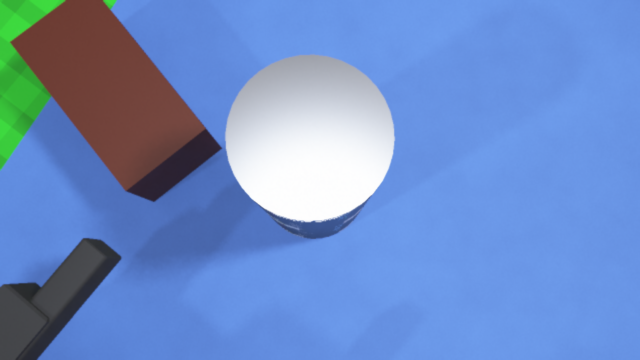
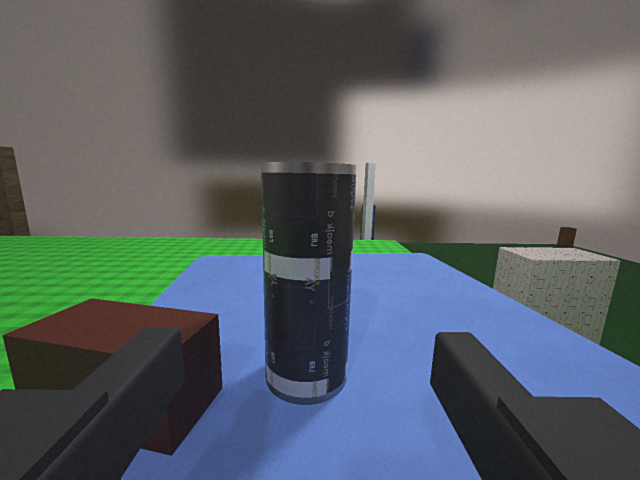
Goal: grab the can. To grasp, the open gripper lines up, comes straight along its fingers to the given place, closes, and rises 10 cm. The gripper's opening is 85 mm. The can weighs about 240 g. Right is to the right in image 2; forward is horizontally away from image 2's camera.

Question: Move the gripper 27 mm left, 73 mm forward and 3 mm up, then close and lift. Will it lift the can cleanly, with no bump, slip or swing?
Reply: No
